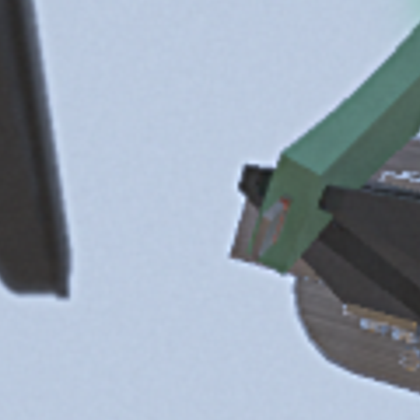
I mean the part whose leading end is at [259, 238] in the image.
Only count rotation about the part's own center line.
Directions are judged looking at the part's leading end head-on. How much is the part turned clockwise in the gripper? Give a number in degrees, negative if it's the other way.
19

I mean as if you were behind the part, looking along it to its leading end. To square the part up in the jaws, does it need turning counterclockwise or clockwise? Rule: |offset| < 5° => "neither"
clockwise

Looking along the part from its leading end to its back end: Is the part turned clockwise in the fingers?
yes

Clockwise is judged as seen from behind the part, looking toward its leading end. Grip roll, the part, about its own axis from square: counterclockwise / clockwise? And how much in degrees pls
counterclockwise, 19°
